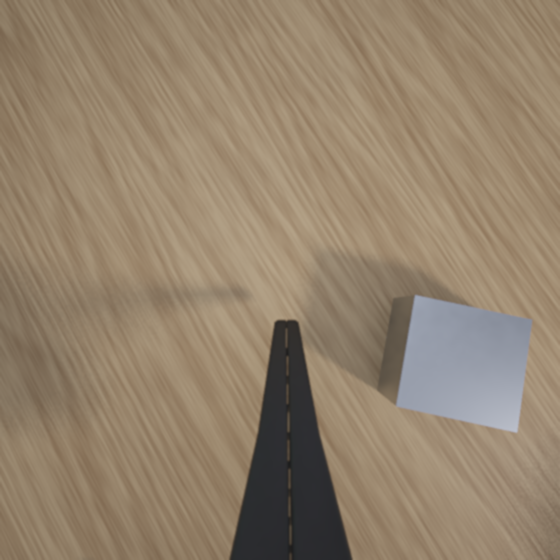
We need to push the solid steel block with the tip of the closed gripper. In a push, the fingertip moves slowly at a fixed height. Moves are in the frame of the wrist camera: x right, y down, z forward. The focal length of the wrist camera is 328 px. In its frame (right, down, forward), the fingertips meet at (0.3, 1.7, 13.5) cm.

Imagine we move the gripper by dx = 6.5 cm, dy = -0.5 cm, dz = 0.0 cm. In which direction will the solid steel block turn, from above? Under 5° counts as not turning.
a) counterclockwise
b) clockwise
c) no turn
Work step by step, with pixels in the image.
The push goes from (286, 322) to (442, 309).
In the image, it goes mostly right.
The center of mass is at (448, 357).
The push's line passes above the center of mass.
Pushing right, above the center of mass, turns it clockwise.
Answer: b

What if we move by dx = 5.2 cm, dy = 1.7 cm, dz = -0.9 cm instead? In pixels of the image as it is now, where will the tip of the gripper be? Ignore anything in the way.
(423, 369)

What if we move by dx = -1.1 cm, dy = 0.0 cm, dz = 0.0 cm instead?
(259, 322)
